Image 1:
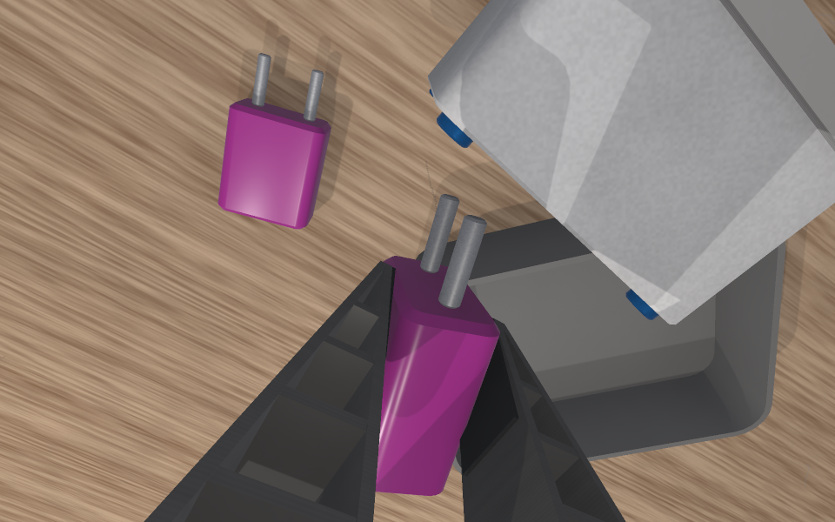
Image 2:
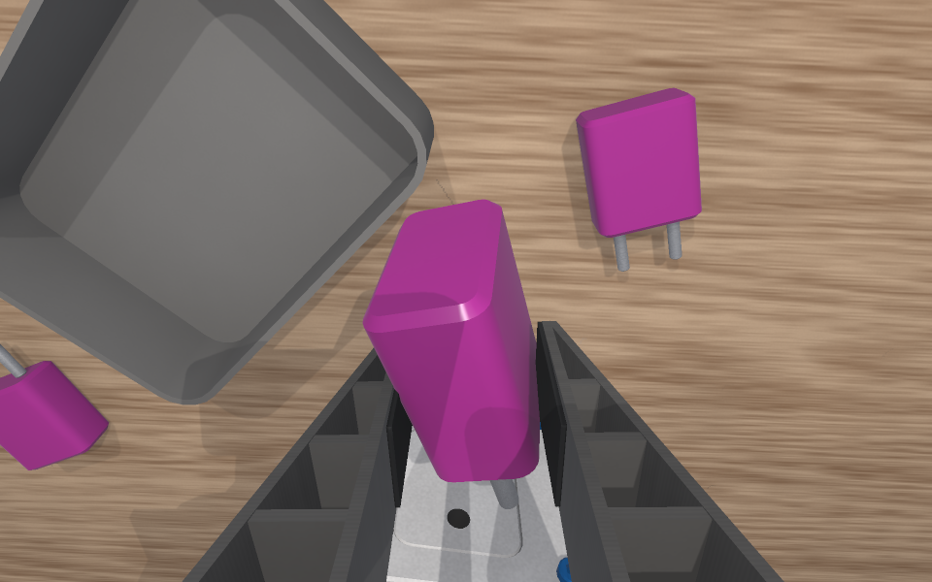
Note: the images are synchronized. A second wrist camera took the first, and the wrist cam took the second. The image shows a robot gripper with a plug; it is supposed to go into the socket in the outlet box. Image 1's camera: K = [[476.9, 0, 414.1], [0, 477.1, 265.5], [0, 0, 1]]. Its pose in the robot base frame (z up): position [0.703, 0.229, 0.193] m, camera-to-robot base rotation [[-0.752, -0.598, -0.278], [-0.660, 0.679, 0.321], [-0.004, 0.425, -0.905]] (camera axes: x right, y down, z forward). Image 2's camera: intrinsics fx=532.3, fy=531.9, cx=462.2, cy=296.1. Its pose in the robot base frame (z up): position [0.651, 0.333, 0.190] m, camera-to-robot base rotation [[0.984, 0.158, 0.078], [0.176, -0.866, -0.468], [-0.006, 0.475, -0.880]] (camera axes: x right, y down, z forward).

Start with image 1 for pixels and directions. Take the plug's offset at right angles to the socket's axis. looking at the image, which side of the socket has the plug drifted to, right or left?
left
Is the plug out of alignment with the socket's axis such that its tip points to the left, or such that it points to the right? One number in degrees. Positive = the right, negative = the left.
-27
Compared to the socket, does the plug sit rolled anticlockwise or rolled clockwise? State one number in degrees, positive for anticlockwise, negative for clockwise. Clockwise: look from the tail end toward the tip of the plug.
-7
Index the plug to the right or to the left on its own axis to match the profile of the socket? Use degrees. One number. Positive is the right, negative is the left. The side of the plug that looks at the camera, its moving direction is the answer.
-7
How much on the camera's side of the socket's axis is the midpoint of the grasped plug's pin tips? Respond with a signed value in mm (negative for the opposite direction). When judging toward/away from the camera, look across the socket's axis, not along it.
5.7
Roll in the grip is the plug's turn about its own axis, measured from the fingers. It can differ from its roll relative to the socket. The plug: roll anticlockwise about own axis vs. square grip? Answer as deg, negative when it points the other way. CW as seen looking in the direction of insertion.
-6
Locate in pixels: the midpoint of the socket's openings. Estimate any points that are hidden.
[537, 190]
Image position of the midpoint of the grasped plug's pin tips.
[462, 205]
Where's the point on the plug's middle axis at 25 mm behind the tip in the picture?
[428, 316]
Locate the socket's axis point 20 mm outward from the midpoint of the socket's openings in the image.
[469, 257]
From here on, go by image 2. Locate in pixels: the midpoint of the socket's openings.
[459, 485]
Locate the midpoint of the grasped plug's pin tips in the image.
[511, 463]
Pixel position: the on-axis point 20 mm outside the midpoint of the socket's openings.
[474, 422]
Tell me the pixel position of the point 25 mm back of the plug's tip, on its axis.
[484, 387]
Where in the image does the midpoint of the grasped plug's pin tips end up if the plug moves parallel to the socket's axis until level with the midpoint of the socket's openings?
[500, 499]
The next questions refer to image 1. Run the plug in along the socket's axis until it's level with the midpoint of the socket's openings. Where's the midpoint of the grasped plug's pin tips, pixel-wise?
[505, 161]
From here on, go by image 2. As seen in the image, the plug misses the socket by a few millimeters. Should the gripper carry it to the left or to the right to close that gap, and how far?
To the left, 10.3 mm
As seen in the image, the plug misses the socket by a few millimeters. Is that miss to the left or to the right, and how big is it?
To the right, 10.3 mm
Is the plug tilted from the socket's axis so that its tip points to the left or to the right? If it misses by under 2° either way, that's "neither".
right
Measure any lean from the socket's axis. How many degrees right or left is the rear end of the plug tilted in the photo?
23° left.
